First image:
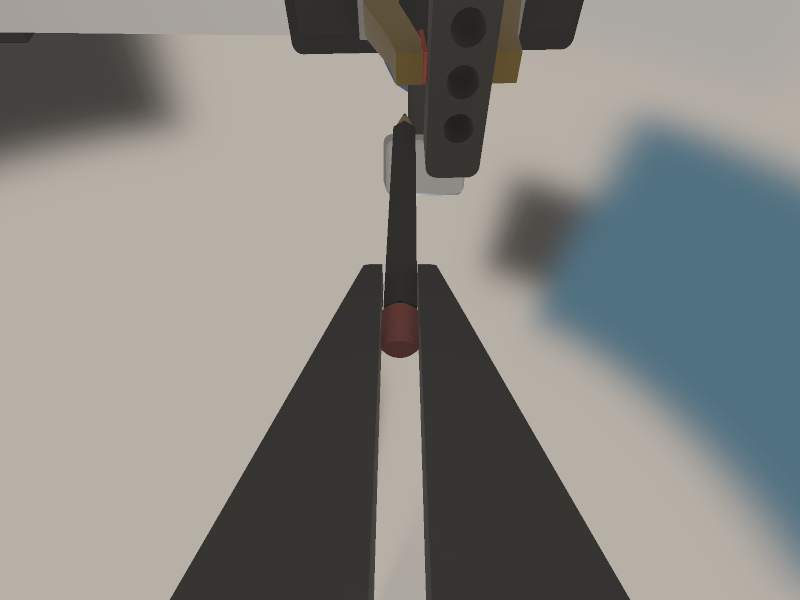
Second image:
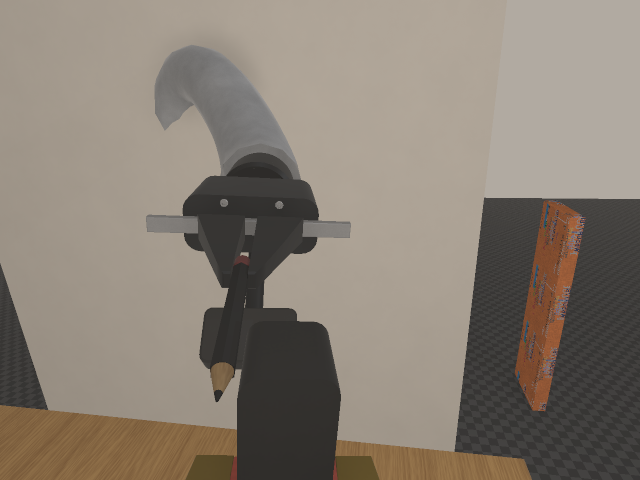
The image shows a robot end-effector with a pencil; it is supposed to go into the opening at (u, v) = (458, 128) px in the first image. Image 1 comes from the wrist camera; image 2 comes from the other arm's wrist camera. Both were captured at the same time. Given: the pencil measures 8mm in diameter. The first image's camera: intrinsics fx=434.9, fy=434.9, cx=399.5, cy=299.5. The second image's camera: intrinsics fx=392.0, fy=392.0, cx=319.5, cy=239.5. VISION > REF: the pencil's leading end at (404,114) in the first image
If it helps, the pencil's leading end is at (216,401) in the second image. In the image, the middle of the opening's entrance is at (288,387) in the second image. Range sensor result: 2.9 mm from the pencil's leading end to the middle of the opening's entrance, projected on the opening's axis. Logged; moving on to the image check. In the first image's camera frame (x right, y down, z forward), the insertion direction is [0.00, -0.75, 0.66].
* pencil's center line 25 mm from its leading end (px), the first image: (403,155)
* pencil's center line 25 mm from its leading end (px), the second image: (227,345)
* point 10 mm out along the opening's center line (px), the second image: (287,363)
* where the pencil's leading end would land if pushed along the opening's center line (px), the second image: (215,408)
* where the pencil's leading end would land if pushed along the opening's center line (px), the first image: (404,110)
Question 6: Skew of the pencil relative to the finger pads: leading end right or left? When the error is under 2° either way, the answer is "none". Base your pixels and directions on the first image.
none
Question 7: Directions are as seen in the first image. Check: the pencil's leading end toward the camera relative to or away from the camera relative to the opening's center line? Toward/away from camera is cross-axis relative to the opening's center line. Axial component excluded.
toward
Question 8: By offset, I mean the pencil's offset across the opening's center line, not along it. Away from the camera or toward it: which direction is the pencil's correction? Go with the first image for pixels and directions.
Away from the camera.
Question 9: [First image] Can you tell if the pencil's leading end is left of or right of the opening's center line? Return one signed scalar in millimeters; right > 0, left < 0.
-17.6
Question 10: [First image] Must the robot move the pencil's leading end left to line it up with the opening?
no
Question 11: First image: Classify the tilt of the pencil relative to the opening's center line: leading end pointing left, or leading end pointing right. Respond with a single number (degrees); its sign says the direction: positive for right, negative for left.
+1
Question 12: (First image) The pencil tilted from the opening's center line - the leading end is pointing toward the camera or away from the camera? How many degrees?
1° toward
